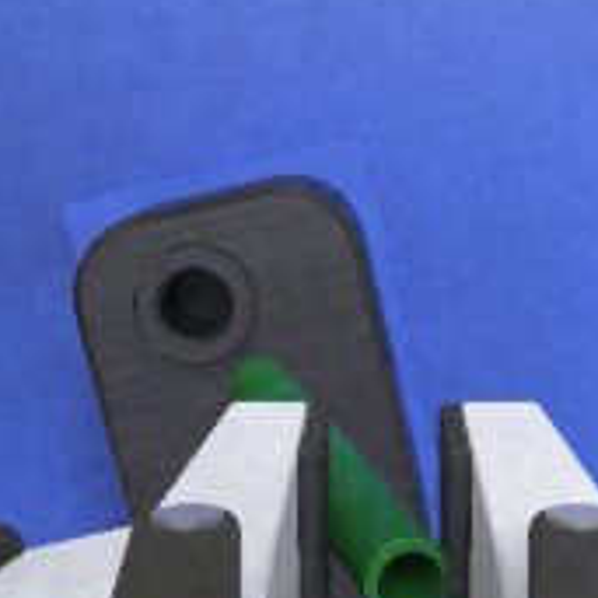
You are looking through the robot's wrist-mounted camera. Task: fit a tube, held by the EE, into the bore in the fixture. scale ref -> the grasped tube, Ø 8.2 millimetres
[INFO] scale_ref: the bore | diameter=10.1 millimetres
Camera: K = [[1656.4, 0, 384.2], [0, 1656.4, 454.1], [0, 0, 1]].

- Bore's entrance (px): (194, 306)
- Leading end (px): (259, 386)
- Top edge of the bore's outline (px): (193, 272)
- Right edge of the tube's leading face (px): (288, 385)
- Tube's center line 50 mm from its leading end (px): (323, 469)
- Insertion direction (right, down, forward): [0.00, -0.22, 0.98]
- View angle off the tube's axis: 13°

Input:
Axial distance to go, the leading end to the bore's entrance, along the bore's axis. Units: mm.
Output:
Can't tell exactly when looking along the axis: probably 8 to 34 mm. A side view would help.
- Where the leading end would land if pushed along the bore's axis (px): (268, 365)
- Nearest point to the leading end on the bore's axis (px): (179, 323)

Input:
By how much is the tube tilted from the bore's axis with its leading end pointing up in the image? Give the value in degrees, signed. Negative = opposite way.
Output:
1

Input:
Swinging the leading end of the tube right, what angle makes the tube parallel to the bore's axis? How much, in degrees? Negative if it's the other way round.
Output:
12

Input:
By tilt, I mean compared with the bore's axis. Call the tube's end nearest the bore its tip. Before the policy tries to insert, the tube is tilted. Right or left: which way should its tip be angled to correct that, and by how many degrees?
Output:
Right, 12 degrees

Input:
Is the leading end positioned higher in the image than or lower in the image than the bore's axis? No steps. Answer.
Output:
Lower

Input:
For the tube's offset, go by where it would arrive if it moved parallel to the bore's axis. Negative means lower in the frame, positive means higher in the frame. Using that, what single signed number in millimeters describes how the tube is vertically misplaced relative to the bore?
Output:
-9 mm
